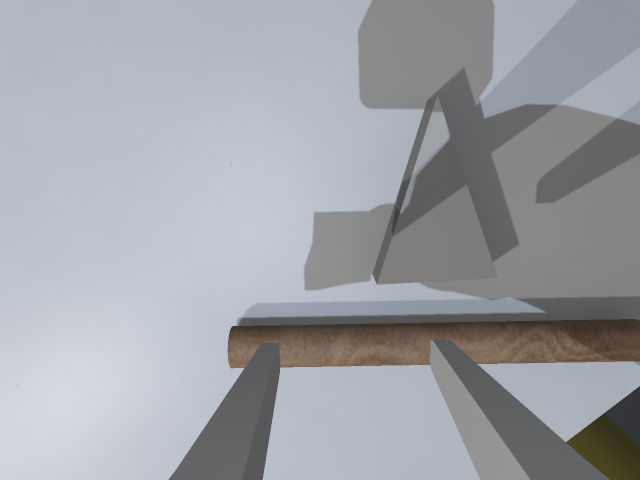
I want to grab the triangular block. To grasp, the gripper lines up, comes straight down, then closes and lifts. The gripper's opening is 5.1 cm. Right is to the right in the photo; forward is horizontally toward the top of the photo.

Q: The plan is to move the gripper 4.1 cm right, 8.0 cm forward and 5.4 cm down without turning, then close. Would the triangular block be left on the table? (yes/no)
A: no
